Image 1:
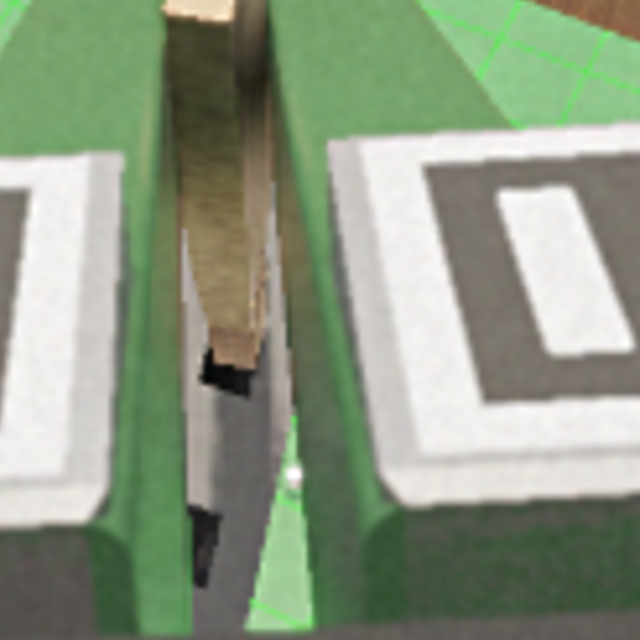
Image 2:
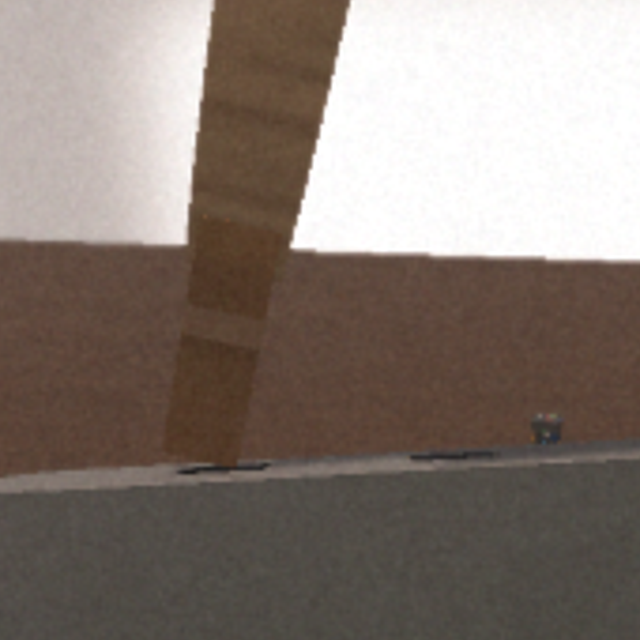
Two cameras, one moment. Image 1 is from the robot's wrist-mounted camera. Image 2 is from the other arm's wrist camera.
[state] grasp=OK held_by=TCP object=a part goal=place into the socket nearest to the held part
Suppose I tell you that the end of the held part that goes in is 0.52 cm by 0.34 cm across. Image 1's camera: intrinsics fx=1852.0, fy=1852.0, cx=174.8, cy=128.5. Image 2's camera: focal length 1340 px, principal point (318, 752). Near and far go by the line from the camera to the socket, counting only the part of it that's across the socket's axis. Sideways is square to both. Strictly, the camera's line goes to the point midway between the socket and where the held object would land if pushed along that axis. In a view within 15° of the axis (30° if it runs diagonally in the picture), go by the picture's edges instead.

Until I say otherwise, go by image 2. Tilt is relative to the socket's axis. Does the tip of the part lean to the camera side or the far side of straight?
It leans to the far side, by 15.3°.
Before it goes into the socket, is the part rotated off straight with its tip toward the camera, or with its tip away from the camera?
It's rotated with its tip away from the camera.
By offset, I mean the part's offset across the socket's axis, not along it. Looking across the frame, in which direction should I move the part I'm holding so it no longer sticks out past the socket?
To the right.
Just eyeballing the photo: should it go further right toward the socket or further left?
It should go further right.
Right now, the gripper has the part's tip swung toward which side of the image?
Left
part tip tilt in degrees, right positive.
-14.4
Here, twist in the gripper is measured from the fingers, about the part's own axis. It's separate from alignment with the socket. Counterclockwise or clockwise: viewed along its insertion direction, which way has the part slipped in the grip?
It has slipped clockwise in the grip.
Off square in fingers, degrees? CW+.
+14.2°
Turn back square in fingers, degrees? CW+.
-14.2°
